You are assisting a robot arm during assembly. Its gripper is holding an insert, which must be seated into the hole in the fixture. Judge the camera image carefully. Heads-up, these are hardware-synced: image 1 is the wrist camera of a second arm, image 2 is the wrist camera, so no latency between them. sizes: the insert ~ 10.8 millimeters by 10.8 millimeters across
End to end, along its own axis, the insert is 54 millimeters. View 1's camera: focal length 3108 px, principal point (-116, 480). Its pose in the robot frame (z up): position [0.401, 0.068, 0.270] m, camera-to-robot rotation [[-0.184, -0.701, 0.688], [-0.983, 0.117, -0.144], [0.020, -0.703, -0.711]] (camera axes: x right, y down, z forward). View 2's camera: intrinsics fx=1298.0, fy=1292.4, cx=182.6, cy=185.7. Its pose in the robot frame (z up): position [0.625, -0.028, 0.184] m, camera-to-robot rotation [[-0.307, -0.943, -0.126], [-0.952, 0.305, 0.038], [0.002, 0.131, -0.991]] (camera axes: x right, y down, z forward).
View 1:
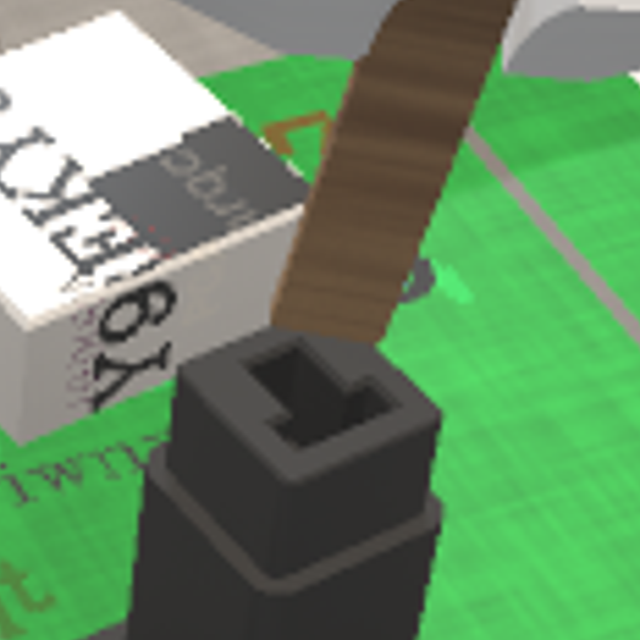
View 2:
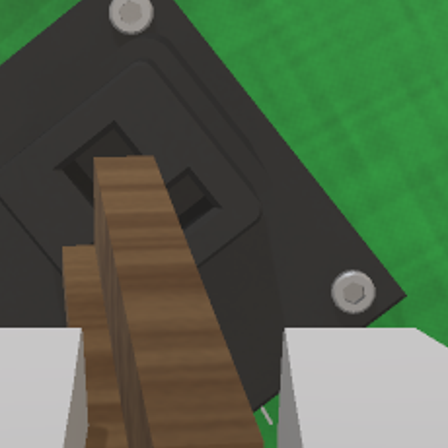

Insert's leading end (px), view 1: (327, 292)
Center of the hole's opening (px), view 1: (309, 389)
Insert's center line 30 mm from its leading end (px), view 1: (406, 78)
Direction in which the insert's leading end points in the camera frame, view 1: [-0.12, 0.58, 0.81]
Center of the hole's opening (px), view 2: (126, 198)
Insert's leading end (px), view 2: (123, 216)
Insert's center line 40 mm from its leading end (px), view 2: (175, 418)
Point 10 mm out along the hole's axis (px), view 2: (122, 214)
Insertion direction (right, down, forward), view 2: [0.00, -0.13, 0.99]
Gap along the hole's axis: 12.6 mm
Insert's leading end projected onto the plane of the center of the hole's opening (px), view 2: (129, 196)
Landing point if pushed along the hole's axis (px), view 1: (312, 388)
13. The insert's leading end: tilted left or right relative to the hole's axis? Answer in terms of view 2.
Left
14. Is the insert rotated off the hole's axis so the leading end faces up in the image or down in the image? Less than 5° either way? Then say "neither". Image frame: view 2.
Up
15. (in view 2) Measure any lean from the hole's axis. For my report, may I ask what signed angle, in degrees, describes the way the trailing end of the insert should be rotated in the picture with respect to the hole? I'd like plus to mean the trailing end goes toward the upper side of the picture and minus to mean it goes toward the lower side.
+8.2°
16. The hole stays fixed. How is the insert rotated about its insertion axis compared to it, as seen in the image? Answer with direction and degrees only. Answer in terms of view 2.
clockwise 38.4 degrees
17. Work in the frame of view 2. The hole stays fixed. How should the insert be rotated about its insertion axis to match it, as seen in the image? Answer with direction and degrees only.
counterclockwise 38.4 degrees
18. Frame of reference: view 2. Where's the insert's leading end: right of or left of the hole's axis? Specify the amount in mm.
Right, 0.3 mm
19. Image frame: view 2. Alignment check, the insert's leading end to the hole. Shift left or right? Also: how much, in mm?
Left, 0.3 mm
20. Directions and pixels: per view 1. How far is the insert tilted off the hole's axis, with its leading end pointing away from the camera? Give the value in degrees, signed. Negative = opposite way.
7.7
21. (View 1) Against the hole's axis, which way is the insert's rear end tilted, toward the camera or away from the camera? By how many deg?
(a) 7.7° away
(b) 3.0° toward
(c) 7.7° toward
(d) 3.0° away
c
